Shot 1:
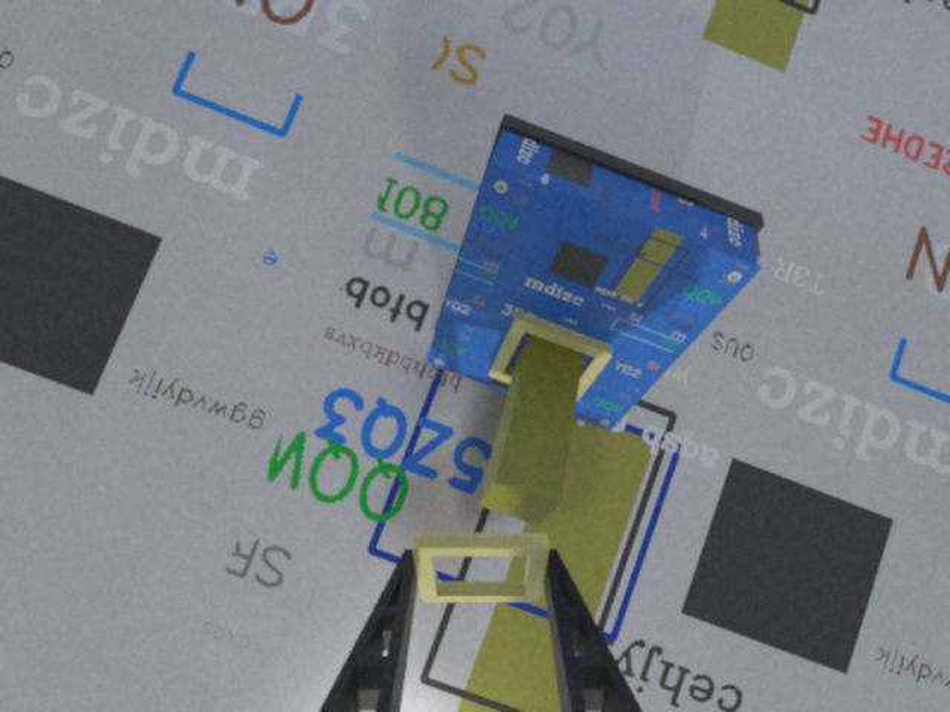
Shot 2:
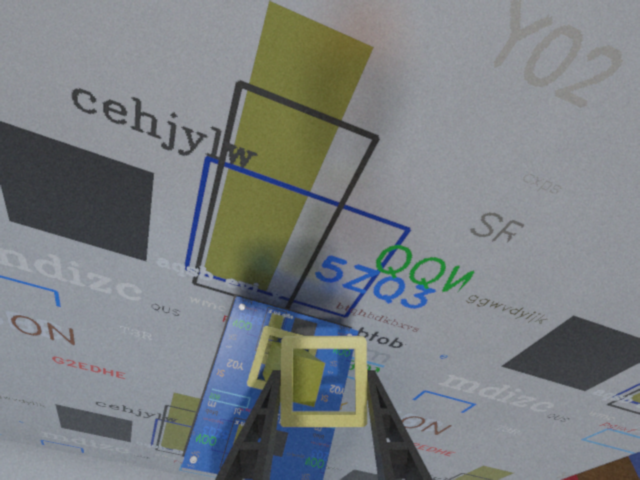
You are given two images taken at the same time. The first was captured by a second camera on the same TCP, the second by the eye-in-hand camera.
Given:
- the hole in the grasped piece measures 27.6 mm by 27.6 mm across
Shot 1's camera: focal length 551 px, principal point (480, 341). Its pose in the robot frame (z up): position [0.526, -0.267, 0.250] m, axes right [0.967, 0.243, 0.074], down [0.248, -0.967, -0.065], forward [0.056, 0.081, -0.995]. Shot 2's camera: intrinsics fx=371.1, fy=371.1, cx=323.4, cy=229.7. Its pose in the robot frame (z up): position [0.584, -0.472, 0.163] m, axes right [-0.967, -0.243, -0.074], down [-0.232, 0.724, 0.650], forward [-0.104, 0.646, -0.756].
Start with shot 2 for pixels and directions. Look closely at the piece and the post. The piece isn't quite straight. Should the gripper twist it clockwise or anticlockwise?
clockwise

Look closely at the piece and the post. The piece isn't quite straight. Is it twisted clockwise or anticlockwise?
anticlockwise

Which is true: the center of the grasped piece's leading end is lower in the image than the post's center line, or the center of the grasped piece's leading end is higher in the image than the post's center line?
higher

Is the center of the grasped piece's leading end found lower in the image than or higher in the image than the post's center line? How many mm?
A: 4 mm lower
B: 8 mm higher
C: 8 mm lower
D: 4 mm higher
D

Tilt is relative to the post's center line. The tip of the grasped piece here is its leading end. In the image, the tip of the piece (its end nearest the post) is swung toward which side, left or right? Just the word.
right

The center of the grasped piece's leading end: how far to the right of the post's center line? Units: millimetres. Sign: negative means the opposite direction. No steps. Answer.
7

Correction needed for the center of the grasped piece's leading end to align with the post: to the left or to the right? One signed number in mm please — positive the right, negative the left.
-7

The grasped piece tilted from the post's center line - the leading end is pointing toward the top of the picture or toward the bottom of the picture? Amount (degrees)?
up, 4°
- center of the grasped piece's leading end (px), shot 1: (480, 562)
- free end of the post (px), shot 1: (517, 503)
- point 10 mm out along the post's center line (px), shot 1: (511, 534)
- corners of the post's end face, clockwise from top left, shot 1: (496, 479), (561, 502), (537, 526), (478, 505)
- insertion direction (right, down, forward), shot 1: [0.24, -0.72, 0.65]
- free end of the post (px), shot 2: (299, 379)
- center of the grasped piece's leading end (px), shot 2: (323, 378)
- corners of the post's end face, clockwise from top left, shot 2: (285, 352), (325, 363), (314, 407), (272, 397)
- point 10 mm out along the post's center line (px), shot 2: (303, 384)
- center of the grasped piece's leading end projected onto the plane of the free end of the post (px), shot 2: (314, 371)
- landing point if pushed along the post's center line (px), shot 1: (494, 503)
